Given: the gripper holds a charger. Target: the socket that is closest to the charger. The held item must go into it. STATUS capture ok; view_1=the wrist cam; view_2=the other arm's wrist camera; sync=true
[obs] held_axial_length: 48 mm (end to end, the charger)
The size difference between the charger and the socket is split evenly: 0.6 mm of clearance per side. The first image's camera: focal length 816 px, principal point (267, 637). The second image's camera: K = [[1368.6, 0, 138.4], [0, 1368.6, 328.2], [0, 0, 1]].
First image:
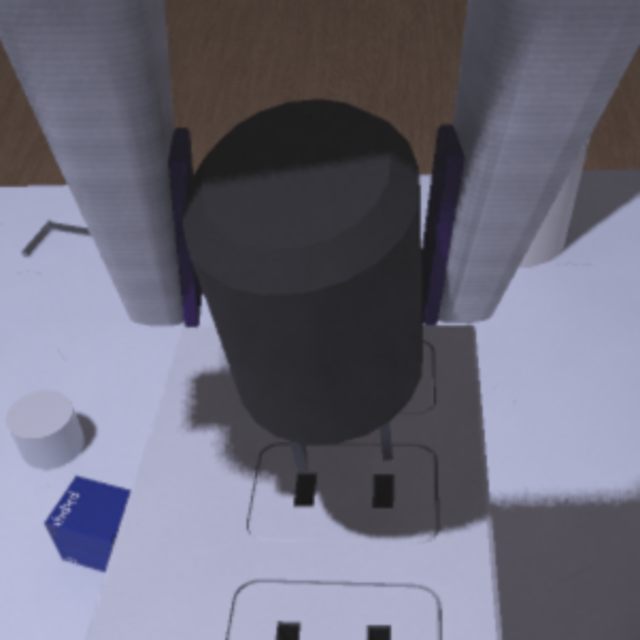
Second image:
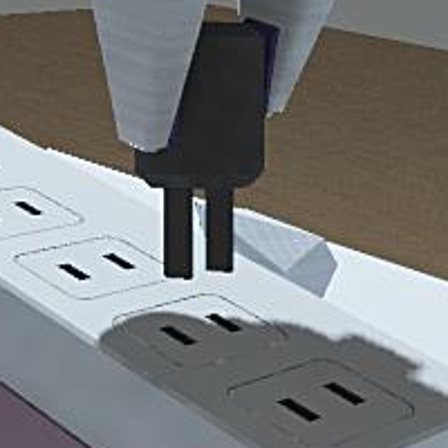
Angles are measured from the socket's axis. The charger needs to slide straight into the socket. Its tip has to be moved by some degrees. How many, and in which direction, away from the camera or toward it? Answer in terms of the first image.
18 degrees, toward the camera.
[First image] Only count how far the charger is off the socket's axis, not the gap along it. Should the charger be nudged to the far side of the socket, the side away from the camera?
Yes
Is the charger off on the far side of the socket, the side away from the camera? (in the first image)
No
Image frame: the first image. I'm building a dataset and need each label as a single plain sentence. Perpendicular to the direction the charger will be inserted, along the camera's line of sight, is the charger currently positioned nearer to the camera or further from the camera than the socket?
It is positioned nearer to the camera.
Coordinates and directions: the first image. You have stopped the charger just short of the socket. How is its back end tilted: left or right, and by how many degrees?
Left, 6°
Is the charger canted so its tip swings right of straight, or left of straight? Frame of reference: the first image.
Right
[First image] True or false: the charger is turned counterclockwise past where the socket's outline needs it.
True
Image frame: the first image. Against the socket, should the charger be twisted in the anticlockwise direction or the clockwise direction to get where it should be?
clockwise
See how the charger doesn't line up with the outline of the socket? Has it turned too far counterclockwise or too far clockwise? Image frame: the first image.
counterclockwise
